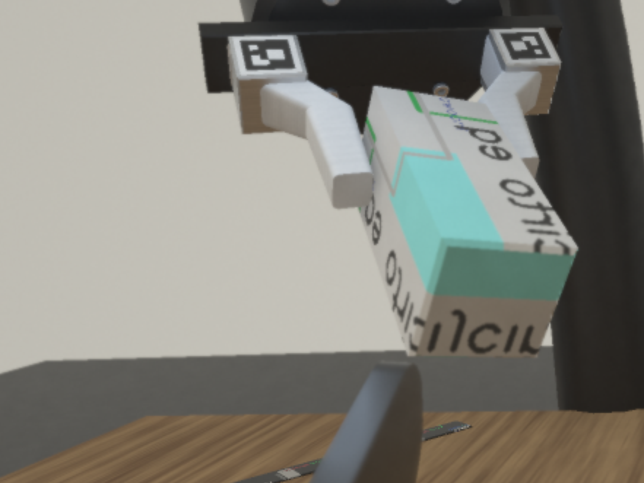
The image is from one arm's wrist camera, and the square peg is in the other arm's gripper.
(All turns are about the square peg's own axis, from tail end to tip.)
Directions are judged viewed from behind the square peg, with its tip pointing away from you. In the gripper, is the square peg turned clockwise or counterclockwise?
counterclockwise

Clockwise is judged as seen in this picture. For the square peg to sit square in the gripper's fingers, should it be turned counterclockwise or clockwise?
counterclockwise

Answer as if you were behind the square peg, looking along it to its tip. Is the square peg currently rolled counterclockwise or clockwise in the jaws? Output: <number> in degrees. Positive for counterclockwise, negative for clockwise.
+12

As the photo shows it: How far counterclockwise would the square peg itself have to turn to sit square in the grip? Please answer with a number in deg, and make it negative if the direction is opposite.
+12
